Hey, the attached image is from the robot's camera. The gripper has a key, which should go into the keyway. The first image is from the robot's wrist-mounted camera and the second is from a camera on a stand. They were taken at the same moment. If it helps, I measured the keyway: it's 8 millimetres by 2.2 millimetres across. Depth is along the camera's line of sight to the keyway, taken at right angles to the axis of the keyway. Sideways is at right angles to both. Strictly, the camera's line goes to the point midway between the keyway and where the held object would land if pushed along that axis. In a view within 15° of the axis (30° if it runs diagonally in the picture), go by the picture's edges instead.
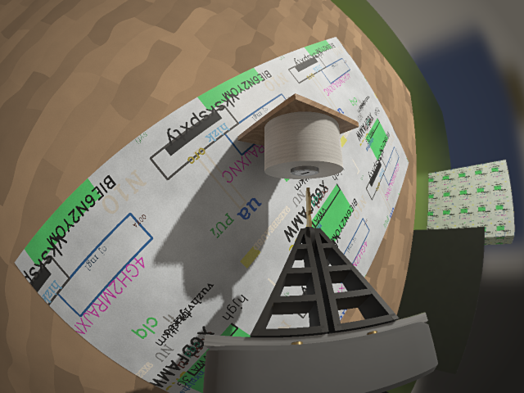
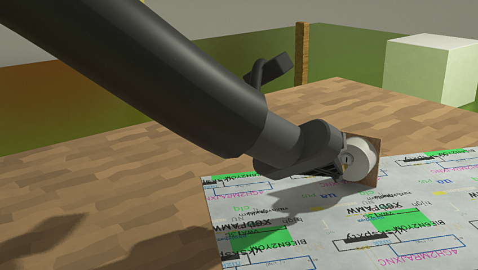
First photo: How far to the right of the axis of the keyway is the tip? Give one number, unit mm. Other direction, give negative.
2
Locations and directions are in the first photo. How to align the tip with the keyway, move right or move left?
left
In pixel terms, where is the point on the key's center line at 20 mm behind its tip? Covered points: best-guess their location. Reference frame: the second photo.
[341, 169]
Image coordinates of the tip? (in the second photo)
[346, 164]
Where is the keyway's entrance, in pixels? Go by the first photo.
[304, 173]
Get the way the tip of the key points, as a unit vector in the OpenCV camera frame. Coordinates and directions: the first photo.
[-0.01, -0.99, 0.13]
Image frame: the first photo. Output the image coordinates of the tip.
[308, 187]
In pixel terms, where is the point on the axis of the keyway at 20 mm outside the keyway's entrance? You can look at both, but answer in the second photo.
[341, 165]
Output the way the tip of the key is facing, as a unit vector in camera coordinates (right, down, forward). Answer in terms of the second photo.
[0.55, -0.31, 0.77]
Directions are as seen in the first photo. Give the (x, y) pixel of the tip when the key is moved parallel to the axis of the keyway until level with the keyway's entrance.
[307, 174]
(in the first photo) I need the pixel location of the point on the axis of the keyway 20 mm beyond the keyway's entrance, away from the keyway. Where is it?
[305, 203]
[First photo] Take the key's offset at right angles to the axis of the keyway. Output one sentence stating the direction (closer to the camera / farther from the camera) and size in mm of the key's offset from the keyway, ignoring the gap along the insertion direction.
The key is 4 mm farther from the camera.
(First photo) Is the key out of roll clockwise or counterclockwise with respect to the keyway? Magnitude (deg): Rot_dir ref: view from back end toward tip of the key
Hard to tell from this view: somewhere between 12° counterclockwise and 52° counterclockwise. I'd look again from closer, or from another side.
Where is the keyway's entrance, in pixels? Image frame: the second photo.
[346, 159]
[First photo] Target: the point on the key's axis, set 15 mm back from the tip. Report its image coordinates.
[308, 210]
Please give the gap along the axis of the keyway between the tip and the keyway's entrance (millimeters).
9
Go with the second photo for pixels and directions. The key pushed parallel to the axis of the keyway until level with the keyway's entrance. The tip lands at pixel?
[349, 161]
